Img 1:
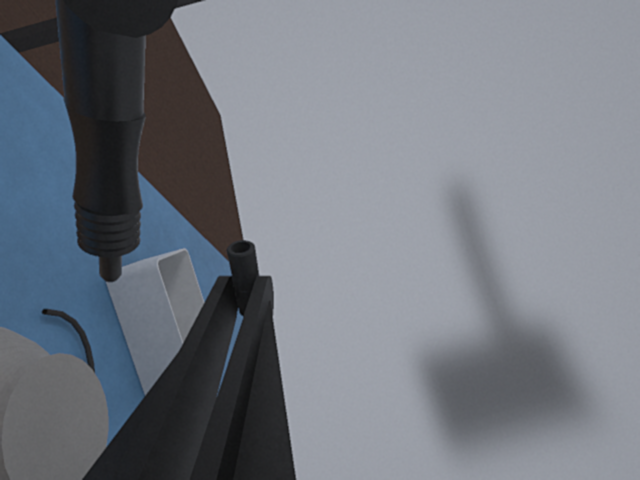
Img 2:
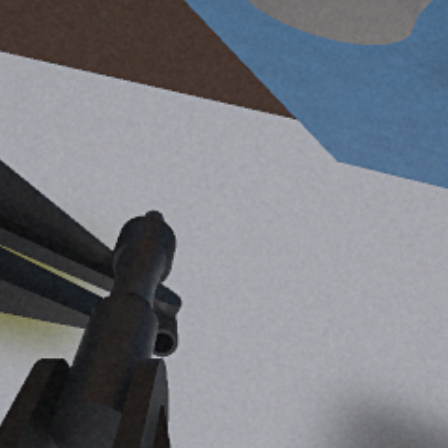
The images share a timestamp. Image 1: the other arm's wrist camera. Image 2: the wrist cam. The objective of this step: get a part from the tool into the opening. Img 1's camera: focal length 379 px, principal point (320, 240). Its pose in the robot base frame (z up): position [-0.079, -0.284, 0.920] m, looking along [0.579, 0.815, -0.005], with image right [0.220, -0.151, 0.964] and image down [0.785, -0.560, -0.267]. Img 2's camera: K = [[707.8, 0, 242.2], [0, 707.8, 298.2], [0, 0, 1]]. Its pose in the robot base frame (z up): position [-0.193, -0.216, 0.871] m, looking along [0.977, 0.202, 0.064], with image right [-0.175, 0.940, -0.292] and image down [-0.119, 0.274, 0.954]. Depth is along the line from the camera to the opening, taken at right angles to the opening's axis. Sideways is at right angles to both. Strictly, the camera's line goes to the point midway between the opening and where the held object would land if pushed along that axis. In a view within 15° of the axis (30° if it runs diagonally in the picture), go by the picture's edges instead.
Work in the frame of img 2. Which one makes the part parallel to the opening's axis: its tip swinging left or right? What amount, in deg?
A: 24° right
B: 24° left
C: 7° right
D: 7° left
D
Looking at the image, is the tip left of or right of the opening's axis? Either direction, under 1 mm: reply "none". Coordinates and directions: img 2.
left
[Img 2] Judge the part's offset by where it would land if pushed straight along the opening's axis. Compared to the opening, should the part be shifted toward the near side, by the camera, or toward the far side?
Toward the far side, 31.7 mm.
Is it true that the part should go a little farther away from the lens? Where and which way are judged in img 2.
Yes
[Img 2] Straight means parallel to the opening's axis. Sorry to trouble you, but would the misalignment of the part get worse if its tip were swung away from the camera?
No
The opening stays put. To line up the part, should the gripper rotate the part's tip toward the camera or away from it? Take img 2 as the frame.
Rotate the tip 16° away from the camera.
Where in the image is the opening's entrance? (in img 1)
(240, 247)
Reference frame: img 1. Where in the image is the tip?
(110, 277)
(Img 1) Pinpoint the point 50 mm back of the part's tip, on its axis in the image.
(104, 55)
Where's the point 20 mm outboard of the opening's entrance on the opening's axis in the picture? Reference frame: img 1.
(229, 180)
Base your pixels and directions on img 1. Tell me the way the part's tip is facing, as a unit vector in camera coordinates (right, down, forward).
[-0.28, 0.79, 0.55]
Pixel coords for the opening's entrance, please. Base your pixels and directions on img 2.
(162, 342)
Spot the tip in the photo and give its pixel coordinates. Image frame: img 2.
(154, 216)
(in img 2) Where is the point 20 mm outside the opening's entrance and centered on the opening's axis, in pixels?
(163, 376)
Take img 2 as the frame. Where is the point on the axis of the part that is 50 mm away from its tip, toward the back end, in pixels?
(115, 352)
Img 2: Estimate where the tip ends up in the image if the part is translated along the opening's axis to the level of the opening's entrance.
(154, 214)
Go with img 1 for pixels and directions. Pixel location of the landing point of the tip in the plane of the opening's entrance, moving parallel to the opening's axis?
(114, 286)
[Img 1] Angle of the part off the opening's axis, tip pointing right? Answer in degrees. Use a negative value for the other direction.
-16
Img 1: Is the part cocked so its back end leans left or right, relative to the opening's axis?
right
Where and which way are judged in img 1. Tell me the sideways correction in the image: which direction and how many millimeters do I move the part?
Right, 31.7 mm
